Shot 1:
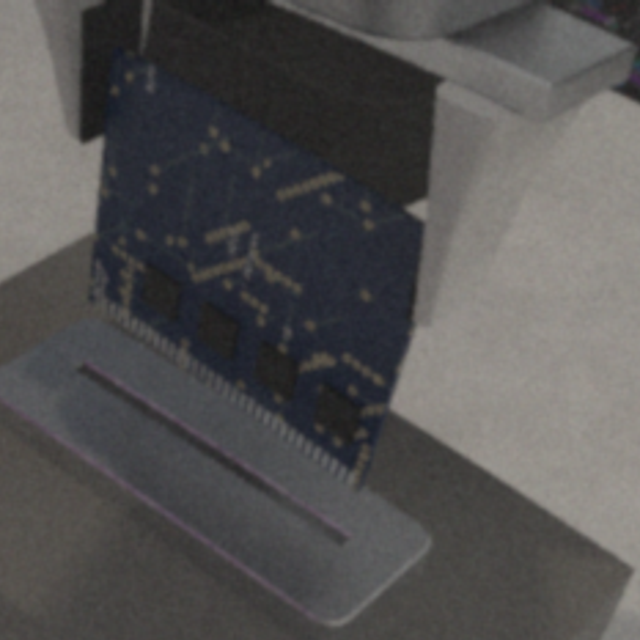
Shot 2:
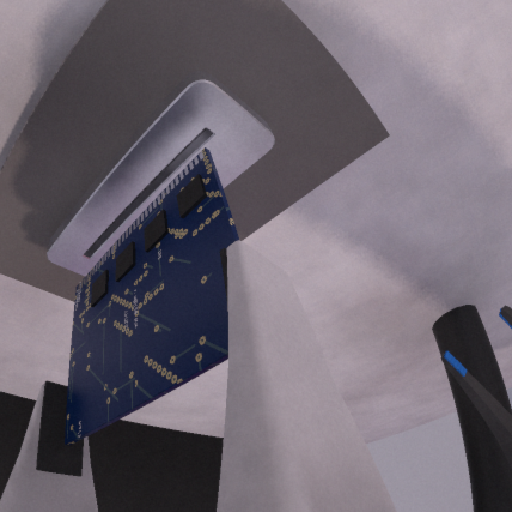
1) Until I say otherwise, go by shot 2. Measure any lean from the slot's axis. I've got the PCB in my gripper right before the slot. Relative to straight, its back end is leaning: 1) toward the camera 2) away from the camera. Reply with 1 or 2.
1

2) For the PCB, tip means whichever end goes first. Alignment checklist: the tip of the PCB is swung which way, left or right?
left

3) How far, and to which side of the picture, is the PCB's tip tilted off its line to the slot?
2° to the left

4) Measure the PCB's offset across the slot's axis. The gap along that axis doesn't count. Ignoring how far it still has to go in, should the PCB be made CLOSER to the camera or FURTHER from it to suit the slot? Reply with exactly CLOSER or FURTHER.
FURTHER

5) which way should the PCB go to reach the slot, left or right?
right

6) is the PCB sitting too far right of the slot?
no
